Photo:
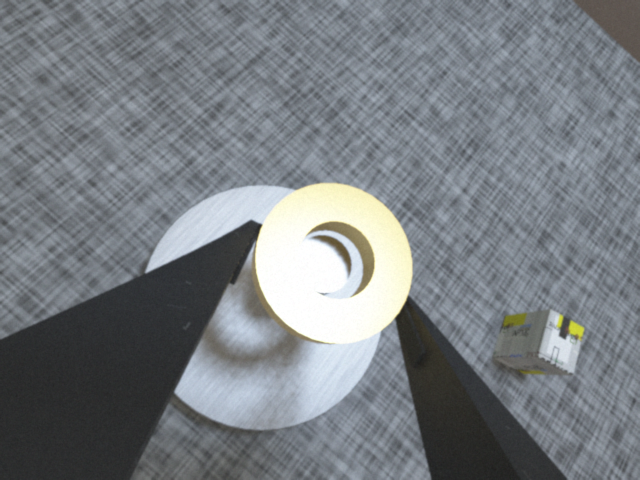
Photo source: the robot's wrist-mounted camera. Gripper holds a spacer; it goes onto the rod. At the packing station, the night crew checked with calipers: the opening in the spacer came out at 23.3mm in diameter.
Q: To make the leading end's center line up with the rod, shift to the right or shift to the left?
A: right
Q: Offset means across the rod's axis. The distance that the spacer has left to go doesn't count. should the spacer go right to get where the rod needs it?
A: yes
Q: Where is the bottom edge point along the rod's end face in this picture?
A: (324, 292)
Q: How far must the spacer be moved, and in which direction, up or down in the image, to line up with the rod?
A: 3.0 mm up
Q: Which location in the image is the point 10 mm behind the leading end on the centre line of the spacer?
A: (336, 260)
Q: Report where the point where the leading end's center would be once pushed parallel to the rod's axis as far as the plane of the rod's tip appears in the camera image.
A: (320, 271)
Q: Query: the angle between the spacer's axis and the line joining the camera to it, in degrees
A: 20
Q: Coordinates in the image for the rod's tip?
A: (324, 263)
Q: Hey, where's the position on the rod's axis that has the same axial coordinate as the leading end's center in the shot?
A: (331, 257)
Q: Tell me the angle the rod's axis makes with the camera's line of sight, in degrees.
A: 20
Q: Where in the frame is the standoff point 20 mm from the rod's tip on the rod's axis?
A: (342, 249)
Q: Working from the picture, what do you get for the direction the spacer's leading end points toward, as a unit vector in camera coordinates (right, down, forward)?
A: [-0.26, 0.25, 0.93]
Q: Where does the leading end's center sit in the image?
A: (327, 266)
